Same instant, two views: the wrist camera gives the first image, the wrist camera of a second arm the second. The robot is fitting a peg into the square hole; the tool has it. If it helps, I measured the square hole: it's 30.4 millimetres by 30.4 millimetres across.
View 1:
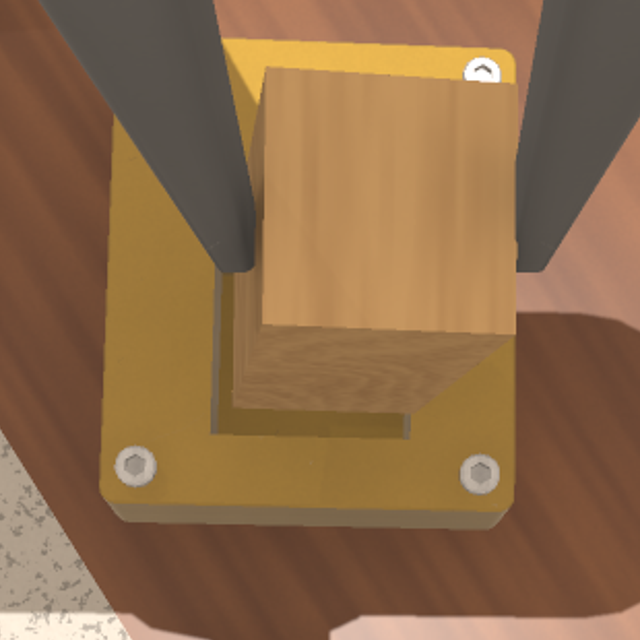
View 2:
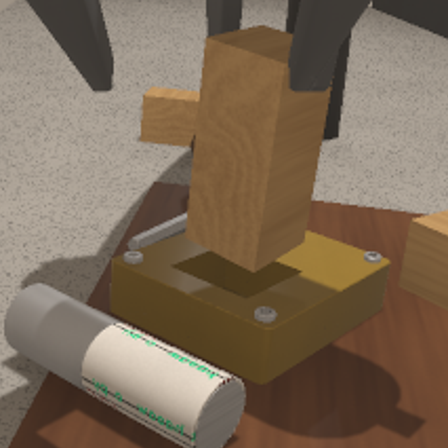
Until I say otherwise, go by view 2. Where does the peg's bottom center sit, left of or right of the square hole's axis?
right

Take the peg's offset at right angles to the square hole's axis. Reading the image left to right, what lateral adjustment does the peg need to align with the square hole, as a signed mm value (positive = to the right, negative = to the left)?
-2 mm

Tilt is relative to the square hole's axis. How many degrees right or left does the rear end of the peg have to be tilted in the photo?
2° left.

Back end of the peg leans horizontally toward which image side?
Right

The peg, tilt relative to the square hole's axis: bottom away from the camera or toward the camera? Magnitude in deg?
away, 8°

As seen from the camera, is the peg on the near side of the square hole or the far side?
near

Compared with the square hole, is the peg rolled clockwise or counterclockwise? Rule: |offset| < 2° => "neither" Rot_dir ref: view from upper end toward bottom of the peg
neither

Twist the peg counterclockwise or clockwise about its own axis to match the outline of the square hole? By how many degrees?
clockwise, 1°
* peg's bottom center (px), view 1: (325, 320)
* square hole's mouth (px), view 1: (312, 339)
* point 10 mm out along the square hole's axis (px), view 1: (312, 320)
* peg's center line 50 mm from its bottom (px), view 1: (373, 234)
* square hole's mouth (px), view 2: (237, 268)
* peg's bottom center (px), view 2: (245, 240)
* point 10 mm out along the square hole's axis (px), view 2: (240, 239)
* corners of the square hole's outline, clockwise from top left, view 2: (169, 266), (229, 243), (302, 271), (246, 298)
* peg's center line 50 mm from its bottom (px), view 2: (266, 87)
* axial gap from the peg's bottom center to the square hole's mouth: 10 mm
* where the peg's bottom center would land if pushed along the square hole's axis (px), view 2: (241, 270)
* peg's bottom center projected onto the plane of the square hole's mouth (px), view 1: (324, 340)
